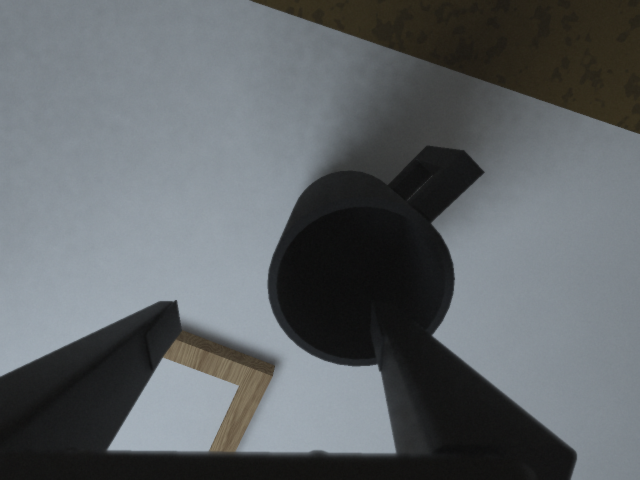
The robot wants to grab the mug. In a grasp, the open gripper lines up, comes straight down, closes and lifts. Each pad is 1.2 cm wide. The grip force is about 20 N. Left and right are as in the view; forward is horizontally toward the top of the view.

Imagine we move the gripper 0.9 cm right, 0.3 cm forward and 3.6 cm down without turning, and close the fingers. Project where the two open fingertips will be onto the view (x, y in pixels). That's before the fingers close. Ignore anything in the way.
(232, 268) and (381, 268)

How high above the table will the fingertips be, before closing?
6.0 cm

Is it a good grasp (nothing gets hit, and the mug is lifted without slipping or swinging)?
Yes
